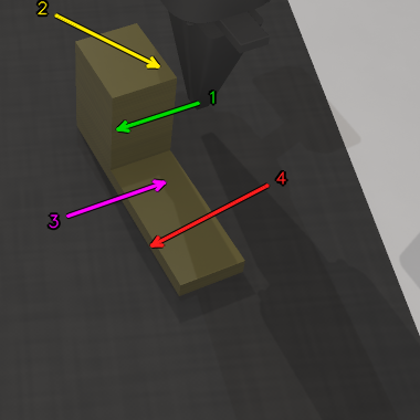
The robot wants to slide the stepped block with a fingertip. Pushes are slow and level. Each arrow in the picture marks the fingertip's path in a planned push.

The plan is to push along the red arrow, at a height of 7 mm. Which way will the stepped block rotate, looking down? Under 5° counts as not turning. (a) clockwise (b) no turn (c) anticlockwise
a
